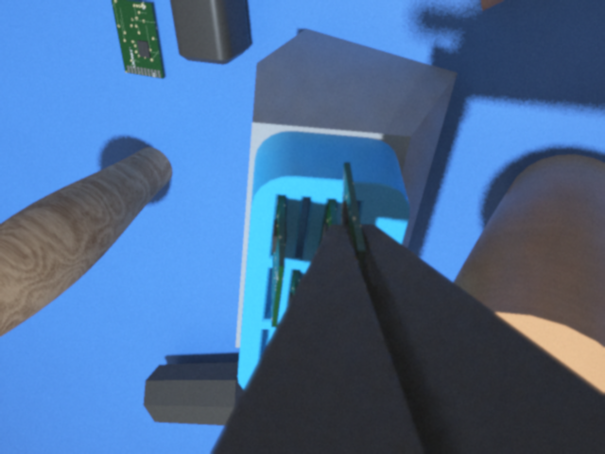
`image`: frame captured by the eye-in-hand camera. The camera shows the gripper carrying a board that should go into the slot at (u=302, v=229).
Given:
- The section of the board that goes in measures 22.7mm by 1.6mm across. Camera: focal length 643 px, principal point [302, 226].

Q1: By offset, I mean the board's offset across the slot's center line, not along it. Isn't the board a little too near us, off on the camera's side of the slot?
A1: Yes
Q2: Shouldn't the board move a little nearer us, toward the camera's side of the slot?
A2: No
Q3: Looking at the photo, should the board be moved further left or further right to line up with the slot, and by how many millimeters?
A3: Further left, 12.7 mm
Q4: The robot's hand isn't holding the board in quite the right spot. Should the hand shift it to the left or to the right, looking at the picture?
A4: It should shift it to the left.
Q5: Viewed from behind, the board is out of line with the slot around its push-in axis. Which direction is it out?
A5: Counterclockwise
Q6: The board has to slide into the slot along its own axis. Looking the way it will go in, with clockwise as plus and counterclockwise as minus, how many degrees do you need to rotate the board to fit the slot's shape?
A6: +6.4°
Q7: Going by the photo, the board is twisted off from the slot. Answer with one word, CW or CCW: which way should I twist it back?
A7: CW
